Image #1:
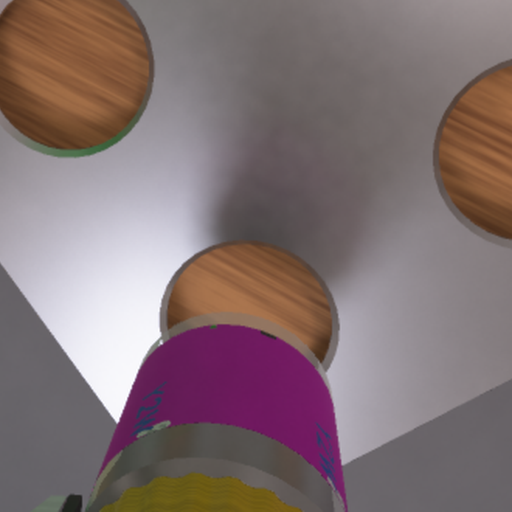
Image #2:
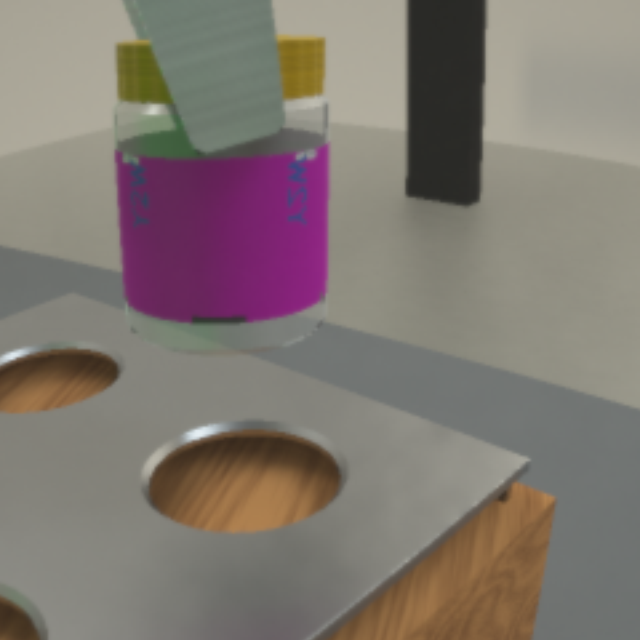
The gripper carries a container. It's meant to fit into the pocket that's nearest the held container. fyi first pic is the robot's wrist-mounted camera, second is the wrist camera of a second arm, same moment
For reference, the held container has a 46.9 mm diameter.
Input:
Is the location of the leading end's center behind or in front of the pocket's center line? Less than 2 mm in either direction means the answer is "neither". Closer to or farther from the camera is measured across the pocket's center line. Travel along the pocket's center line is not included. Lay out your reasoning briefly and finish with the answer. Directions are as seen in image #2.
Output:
Image #2: leading end at [226, 320], pocket at [243, 470]
Image #1: leading end at [232, 398], pocket at [247, 326]
Let g be the gap along the axis, d the offset away from image #2's camera, and s the offset to the right in image #2
s ≈ -1.7 mm
In image #2 it looks 35.5 mm out along the axis: 0.85 g + 0.53 d = 35.5
In image #1 it looks -1.1 mm across the axis (right is positive): 1.0 d - 0.01 s = -1.1
Solving: g = 42.5 mm, d = -1.1 mm
Final answer: neither
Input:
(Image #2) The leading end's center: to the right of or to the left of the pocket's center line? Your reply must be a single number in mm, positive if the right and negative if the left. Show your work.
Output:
Leading end at [226, 320], pocket at [243, 470]
Gap along the axis ≈ 42.5 mm
Pushed straight in, it lands at [237, 473]
Its miss has a component of 6.4 px to the left
Scale that way ≈ 3.86 px/mm
Offset = 6.4 / 3.86 = 1.7 mm
Final answer: -1.7
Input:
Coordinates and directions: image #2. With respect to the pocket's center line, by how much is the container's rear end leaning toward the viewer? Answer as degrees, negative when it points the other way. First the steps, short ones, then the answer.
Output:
If it were straight, the container would be seen about 68° from end-on
It's seen about 69° from end-on
Its rear end leans 69 - 68 = 1° away from the viewer, so its leading end points toward the viewer
Final answer: -1
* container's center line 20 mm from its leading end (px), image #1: [225, 455]
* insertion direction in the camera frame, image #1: [0.15, -0.17, 0.97]
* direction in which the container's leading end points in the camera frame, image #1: [0.14, -0.21, 0.97]
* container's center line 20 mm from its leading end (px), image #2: [224, 238]
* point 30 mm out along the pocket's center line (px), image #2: [236, 365]
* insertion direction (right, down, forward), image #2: [0.02, 0.86, 0.52]
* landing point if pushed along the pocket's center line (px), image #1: [244, 320]
